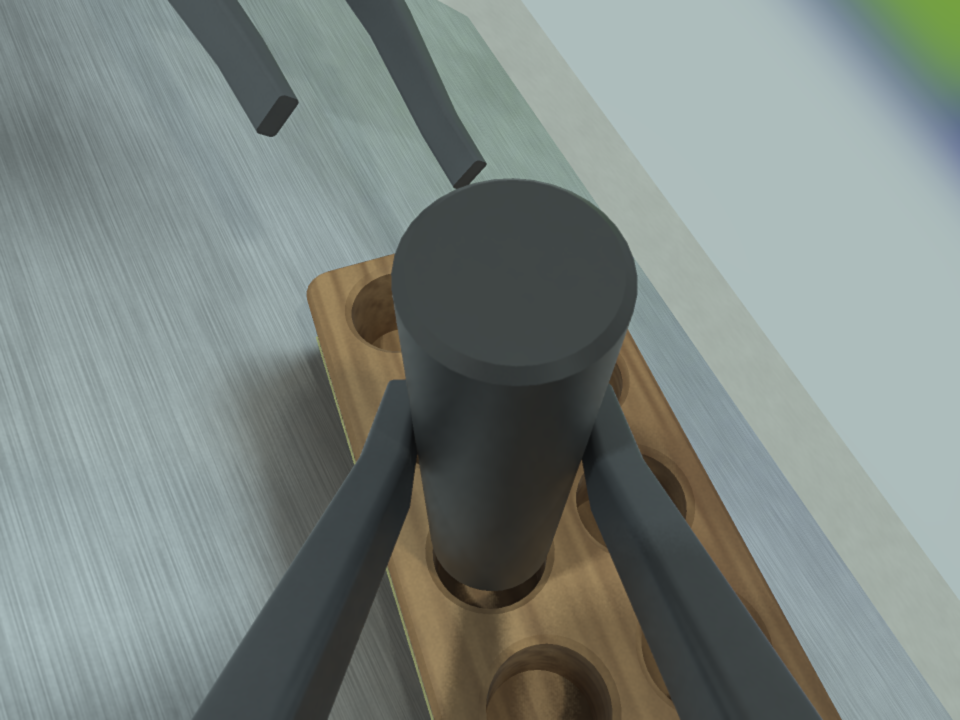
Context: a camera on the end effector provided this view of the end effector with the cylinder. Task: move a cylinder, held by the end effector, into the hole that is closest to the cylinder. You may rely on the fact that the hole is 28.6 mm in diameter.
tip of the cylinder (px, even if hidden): (491, 530)
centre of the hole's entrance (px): (490, 548)
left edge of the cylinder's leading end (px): (437, 527)
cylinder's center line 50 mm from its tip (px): (498, 454)
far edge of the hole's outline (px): (493, 494)
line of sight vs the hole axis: 19°
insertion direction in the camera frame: [-0.01, 0.53, 0.85]
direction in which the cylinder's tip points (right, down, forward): [-0.01, 0.46, 0.89]
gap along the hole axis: 0.0127 m
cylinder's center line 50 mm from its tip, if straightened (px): (497, 434)
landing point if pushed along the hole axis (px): (490, 548)
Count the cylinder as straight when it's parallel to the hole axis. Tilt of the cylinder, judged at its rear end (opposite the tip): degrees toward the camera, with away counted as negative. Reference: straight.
4°
